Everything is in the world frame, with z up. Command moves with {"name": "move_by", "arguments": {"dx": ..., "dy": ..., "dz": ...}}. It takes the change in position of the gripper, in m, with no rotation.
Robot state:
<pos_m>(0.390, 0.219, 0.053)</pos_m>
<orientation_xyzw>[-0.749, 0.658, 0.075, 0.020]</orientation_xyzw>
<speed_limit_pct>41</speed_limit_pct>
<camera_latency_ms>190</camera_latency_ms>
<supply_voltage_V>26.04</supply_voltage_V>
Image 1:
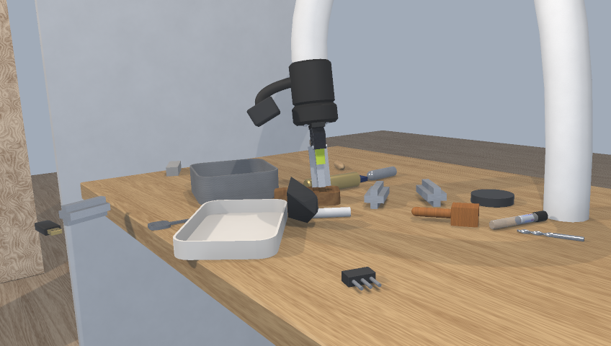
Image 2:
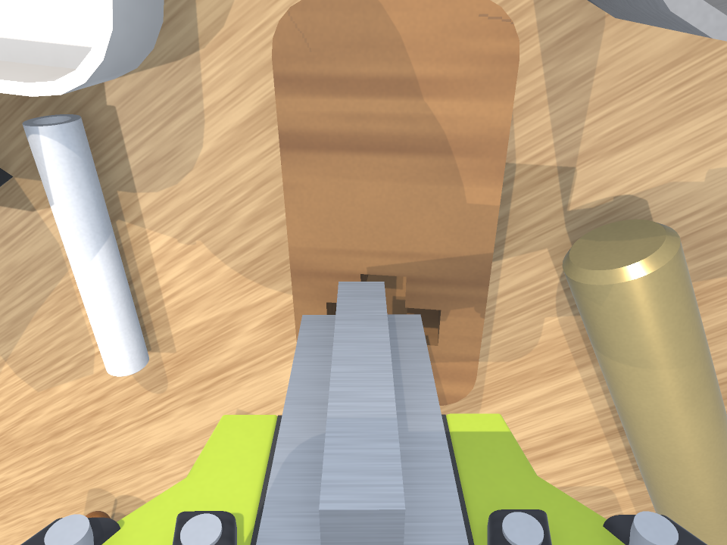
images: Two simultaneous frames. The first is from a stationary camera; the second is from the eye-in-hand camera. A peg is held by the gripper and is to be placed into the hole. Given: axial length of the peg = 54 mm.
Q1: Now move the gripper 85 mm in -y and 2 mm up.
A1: {"name": "move_by", "arguments": {"dx": 0.000, "dy": -0.085, "dz": 0.002}}
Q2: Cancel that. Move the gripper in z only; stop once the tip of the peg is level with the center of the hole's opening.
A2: {"name": "move_by", "arguments": {"dx": 0.000, "dy": 0.000, "dz": -0.006}}
